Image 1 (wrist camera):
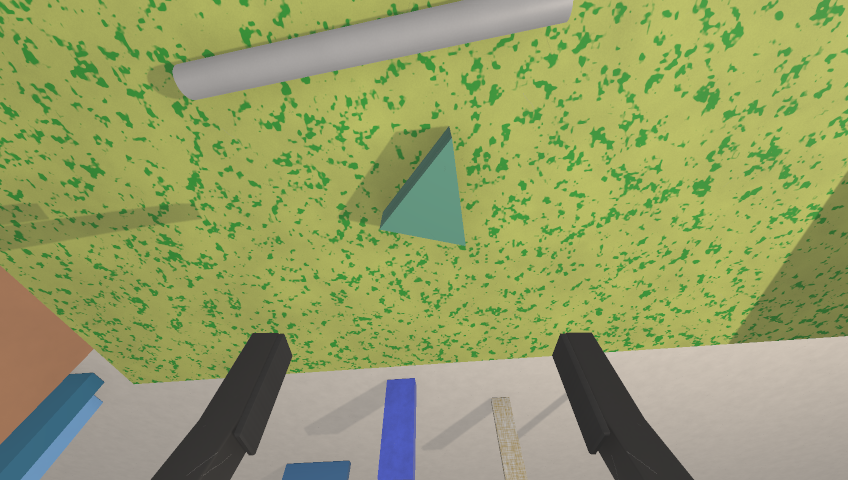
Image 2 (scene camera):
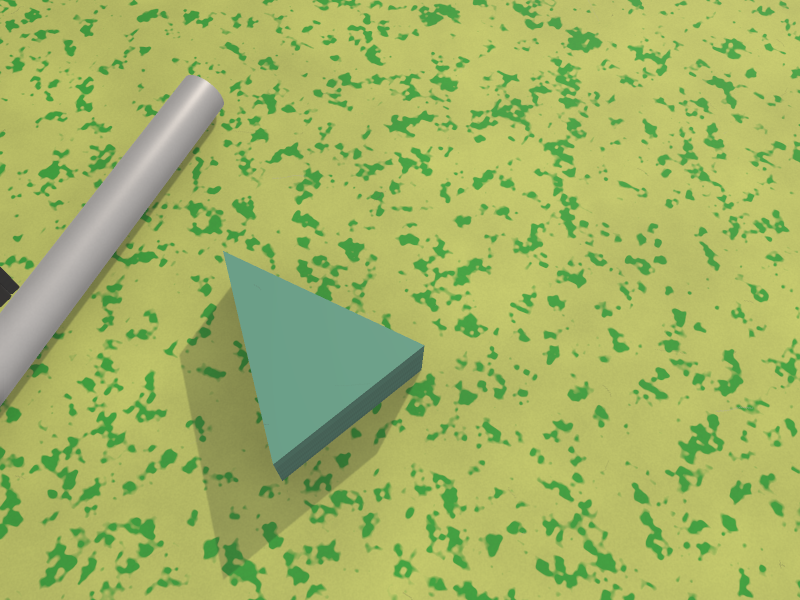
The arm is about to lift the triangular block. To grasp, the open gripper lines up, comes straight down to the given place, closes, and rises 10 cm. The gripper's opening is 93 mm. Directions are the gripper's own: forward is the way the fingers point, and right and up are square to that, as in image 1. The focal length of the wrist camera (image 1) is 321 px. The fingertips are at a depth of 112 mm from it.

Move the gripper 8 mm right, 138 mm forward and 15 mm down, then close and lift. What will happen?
It's held firmly, and lifts cleanly.

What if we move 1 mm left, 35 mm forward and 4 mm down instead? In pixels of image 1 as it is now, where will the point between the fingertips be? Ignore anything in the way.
(420, 284)

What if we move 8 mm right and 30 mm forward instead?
(441, 284)

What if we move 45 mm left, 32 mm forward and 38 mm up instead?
(299, 204)

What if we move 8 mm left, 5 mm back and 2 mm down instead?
(398, 360)
